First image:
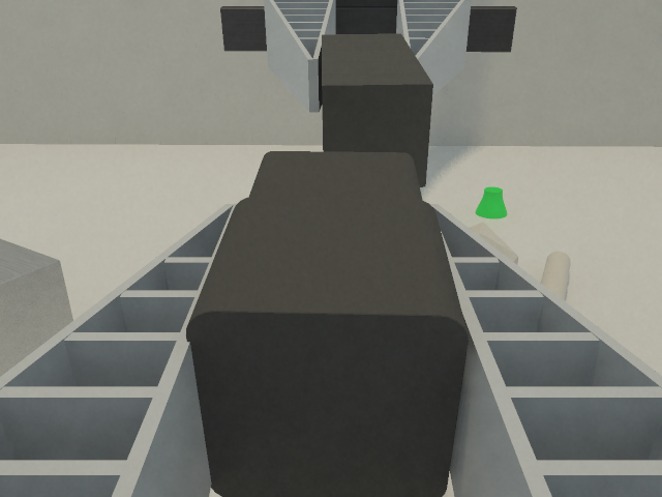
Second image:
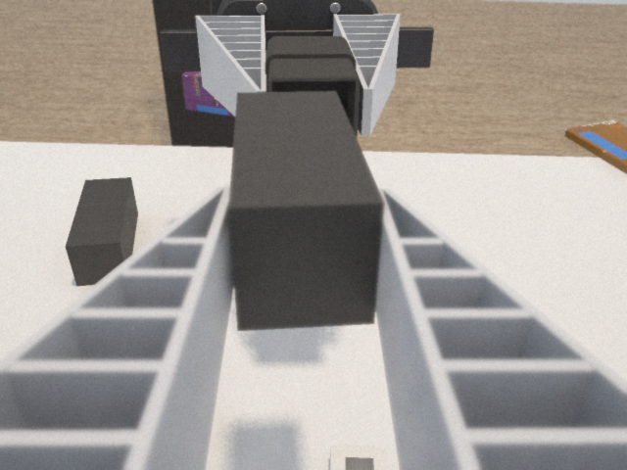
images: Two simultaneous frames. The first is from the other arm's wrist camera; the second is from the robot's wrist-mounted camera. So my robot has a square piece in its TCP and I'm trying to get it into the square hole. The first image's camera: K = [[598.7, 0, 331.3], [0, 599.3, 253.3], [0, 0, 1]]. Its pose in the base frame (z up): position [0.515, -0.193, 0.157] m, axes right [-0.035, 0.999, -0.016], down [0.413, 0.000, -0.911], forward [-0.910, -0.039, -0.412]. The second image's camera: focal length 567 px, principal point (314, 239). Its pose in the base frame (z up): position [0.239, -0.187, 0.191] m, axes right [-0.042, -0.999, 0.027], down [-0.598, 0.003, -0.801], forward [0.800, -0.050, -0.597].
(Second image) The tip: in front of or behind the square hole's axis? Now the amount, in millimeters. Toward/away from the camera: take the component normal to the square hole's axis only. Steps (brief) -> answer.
The second image: tip at (287, 138), square hole at (313, 121)
The first image: tip at (376, 138), square hole at (337, 219)
Let g be the gap along the axis, d the offset away from the second image's camera, and s the offset to the right in the second image
s ≈ -7.9 mm
In the second image it looks 3.4 mm out along the axis: 0.33 g + 0.94 d + 0.06 s = 3.4
In the first image it looks 19.3 mm out along the axis: 0.45 g - 0.89 d + 0.02 s = 19.3
Solving: g = 30.3 mm, d = -6.5 mm
Final answer: in front, 6.5 mm

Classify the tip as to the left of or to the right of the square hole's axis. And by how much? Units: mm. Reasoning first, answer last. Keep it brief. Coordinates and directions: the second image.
Tip at (287, 138), square hole at (313, 121)
Gap along the axis ≈ 30.2 mm
Pushed straight in, it lands at (287, 103)
Its miss has a component of 25.2 px to the left
Scale that way ≈ 3.2 px/mm
Offset = 25.2 / 3.2 = 7.9 mm
Final answer: left, 7.9 mm

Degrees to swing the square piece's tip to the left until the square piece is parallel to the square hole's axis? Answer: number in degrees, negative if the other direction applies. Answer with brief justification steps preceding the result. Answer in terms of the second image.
Tip at (287, 138)
50 mm back along its center line: (301, 234)
If it were straight, that would be at (288, 234)
The difference has a component of 13.0 px to the right
At about 5.3 px/mm, that's 13.0 / 5.3 = 2.5 mm
Its rear end leans asin(2.5 / 50) = 3° that way, so its tip points to the left
Final answer: -3

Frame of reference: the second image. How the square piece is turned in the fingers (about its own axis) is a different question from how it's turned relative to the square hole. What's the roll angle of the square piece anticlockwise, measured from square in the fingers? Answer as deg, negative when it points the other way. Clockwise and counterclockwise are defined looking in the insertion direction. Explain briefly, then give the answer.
Across its tip, its midline runs from (239, 139) to (334, 137)
Square in the fingers, that would run from (239, 139) to (334, 137)
So it's rolled about 0°
Final answer: 0

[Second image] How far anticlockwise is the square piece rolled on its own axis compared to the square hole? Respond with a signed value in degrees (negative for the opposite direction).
-1

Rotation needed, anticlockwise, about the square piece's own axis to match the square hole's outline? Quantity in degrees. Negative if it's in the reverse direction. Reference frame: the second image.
1

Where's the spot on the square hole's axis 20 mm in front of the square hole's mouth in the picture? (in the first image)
(339, 178)

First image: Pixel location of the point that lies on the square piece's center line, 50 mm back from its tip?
(363, 84)

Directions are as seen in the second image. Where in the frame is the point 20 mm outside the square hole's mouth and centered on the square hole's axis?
(316, 145)

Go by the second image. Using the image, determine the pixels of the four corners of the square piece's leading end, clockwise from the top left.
(237, 92), (336, 91), (333, 180), (242, 183)

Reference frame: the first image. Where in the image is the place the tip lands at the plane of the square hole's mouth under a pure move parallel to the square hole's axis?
(380, 192)

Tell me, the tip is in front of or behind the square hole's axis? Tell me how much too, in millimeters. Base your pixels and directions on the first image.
in front, 5.6 mm

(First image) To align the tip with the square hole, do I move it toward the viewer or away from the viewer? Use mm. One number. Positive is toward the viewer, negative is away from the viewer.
-5.6

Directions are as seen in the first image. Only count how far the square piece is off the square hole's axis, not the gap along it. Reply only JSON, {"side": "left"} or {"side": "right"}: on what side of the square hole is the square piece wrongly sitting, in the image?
{"side": "right"}

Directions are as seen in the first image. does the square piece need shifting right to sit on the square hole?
no
